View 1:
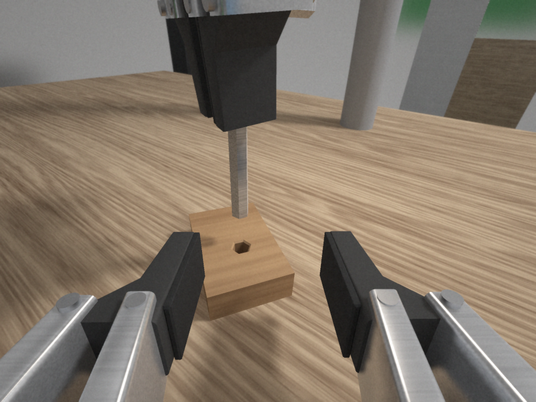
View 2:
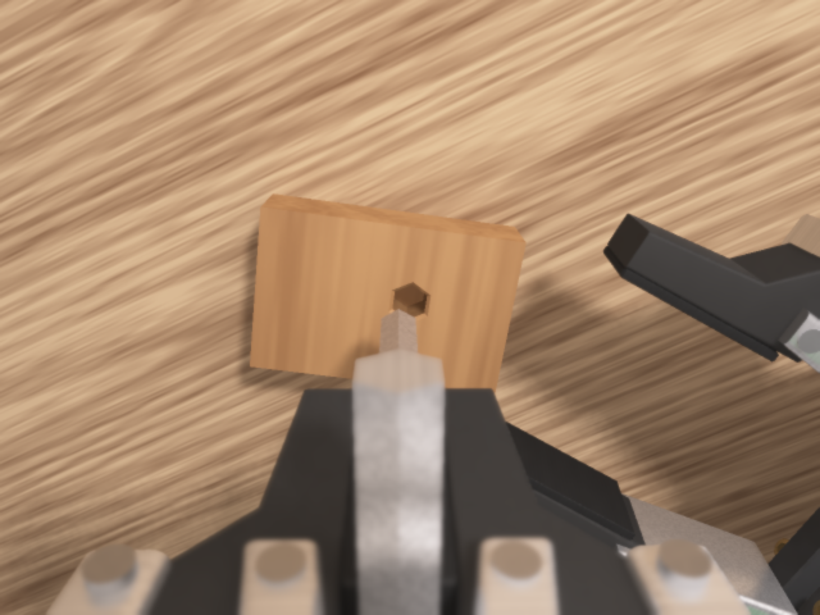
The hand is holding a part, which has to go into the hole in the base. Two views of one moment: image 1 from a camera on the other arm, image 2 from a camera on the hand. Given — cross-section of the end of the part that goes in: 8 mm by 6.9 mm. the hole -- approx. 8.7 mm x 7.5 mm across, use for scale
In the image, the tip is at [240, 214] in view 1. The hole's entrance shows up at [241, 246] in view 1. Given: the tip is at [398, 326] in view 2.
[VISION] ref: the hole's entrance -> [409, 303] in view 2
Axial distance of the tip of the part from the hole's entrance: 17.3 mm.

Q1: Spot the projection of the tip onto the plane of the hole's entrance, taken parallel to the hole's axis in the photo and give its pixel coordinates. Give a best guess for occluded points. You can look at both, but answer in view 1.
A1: [241, 242]
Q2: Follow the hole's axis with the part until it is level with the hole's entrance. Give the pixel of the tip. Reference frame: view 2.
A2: [398, 298]
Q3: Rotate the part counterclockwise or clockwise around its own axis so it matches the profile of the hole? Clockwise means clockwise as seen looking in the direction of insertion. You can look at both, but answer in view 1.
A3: clockwise
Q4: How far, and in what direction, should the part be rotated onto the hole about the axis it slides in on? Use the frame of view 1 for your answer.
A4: 8 degrees clockwise
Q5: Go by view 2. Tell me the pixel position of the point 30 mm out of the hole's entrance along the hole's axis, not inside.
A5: [412, 357]
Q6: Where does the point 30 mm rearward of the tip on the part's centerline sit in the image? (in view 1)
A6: [238, 154]
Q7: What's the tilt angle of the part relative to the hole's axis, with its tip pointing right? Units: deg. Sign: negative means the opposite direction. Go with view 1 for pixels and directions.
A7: 0
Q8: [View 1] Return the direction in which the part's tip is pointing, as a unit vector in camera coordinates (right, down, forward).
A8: [-0.03, 0.84, 0.54]
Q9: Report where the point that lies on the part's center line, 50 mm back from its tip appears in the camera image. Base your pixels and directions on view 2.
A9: [398, 463]
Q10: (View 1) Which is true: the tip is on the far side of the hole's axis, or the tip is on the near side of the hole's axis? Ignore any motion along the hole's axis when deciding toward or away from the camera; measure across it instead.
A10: far side
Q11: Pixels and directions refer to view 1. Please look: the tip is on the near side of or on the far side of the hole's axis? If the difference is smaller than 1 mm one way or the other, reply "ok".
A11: far side
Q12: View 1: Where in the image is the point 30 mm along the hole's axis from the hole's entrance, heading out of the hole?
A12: [239, 194]
